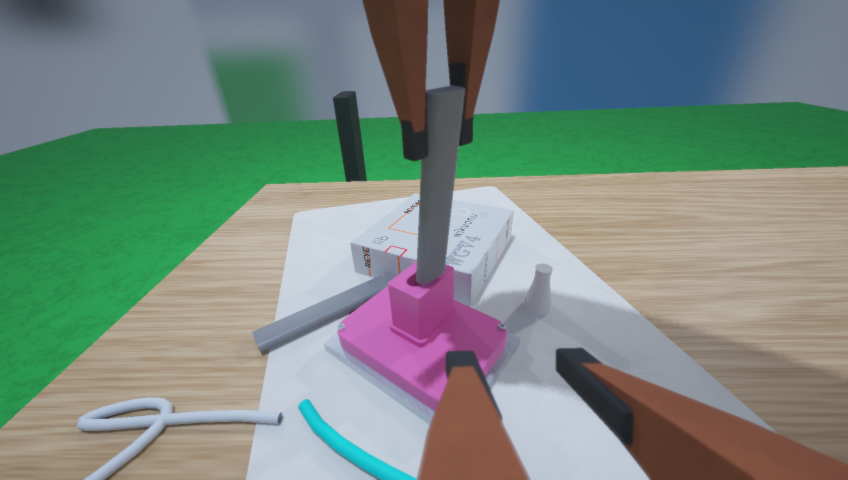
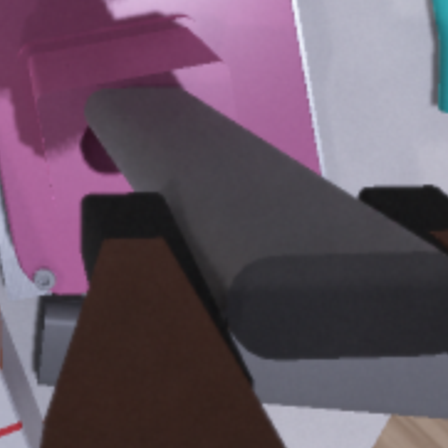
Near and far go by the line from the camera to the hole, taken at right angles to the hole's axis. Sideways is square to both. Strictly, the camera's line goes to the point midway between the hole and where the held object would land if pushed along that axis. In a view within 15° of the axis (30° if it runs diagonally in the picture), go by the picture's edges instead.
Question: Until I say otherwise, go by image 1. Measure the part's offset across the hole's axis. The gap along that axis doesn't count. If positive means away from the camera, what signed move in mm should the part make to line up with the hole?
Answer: +4 mm
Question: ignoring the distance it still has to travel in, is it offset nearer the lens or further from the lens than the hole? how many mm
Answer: nearer the lens, 4 mm
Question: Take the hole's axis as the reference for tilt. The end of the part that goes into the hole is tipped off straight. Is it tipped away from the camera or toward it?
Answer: away
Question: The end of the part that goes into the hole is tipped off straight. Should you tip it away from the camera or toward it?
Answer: toward
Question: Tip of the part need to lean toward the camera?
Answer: Yes
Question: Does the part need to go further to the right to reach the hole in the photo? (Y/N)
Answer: N
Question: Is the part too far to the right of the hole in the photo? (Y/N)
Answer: Y
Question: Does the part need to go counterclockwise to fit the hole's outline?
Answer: Yes
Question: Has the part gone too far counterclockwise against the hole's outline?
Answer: No
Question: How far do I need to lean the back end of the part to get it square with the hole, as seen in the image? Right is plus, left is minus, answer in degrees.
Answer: -5°
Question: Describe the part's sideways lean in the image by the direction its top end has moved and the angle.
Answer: Right, 5°
